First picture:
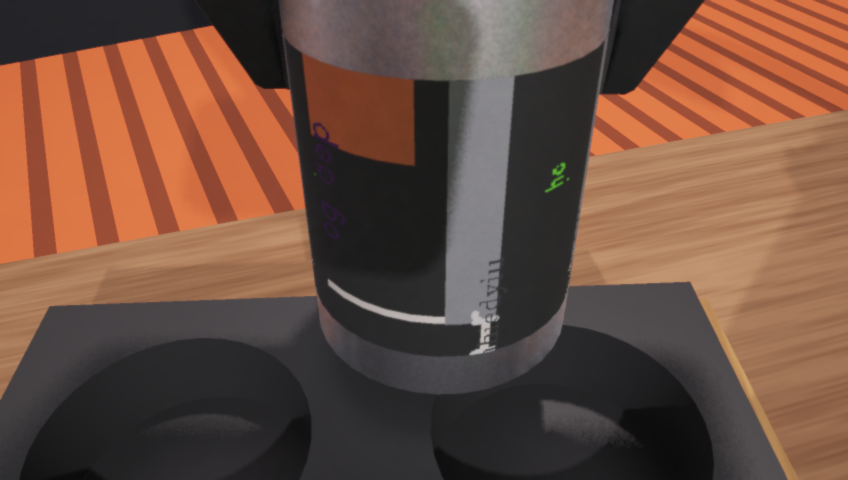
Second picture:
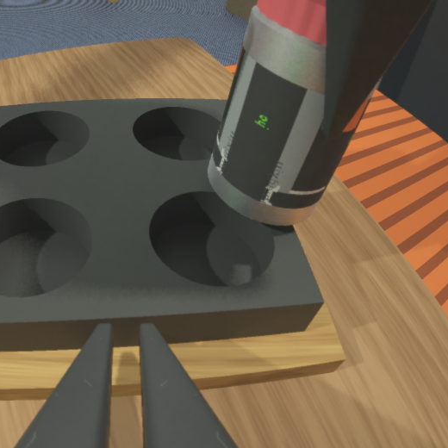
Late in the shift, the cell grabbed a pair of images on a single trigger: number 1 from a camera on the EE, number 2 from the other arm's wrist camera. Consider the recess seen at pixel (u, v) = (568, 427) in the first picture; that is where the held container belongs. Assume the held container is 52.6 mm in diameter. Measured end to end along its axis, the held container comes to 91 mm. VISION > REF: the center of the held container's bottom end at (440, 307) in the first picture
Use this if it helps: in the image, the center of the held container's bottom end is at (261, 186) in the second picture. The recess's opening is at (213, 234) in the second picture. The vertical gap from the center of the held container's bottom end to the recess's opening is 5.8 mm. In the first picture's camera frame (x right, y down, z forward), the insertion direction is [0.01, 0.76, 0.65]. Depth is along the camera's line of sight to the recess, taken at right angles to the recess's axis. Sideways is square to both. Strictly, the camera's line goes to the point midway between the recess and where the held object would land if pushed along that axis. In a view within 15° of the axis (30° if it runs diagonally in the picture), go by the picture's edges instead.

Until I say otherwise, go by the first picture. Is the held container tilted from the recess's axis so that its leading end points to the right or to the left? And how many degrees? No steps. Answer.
0°
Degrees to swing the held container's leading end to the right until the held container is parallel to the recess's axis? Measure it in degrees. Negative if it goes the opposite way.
0
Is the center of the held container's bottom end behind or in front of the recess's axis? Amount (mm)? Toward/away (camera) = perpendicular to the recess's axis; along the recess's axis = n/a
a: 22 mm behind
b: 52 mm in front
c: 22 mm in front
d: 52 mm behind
a
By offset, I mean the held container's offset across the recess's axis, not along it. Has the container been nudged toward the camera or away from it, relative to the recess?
Away from it
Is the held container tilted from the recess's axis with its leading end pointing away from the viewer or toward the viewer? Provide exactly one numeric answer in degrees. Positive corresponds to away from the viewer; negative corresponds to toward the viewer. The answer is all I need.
-5
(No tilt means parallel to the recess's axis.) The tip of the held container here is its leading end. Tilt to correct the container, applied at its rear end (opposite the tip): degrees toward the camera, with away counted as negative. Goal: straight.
5°
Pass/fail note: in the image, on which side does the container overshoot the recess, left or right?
Left
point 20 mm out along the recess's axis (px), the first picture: (583, 361)
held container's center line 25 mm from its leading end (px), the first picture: (441, 212)
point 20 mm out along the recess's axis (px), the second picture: (221, 198)
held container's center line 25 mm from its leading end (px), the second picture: (279, 143)
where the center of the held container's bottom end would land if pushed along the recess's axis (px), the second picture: (258, 195)
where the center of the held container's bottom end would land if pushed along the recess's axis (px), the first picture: (440, 325)
